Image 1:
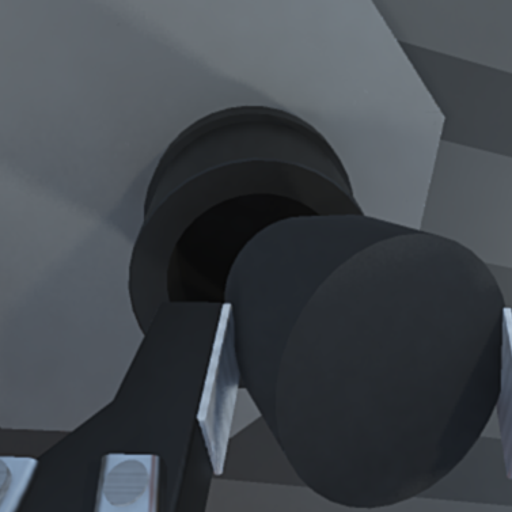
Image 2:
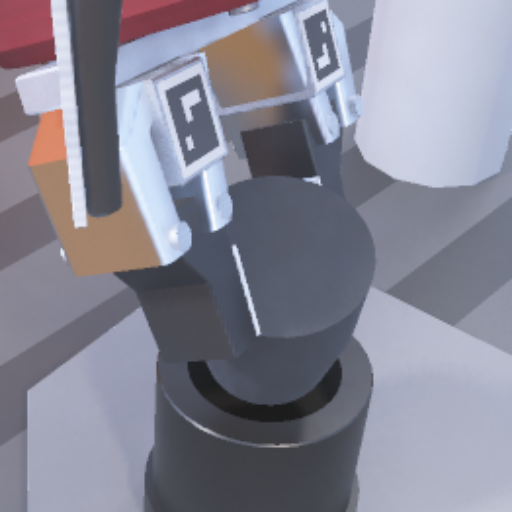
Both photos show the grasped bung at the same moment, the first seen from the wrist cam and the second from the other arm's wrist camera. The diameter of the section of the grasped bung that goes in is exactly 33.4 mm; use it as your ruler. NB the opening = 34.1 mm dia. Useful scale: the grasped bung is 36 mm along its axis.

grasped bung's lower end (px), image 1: (295, 288)
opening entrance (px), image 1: (258, 277)
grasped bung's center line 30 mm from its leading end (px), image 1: (380, 351)
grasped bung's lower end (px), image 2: (266, 349)
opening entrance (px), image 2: (264, 366)
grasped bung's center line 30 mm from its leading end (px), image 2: (275, 271)
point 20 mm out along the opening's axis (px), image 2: (272, 296)
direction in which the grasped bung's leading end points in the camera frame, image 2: [0.03, 0.50, 0.87]
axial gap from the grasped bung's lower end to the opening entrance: 11 mm
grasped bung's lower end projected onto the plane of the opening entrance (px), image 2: (262, 387)
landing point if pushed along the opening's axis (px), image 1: (290, 263)
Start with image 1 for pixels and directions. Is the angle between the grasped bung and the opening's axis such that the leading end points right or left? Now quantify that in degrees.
left, 18°
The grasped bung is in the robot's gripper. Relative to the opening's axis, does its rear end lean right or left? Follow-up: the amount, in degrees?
right, 18°
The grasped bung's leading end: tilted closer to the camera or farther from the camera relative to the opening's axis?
farther
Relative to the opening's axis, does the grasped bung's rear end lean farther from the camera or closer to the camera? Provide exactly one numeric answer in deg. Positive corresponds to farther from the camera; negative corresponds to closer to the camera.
-4
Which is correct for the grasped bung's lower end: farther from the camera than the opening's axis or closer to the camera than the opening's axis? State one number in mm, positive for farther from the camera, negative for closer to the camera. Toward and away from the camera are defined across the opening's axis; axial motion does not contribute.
-2
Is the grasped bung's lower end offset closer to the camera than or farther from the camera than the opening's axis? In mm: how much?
closer, 2 mm
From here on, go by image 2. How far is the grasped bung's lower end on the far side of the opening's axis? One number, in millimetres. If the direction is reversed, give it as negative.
-7
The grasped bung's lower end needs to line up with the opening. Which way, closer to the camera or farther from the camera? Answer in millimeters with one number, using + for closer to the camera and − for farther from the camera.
-7
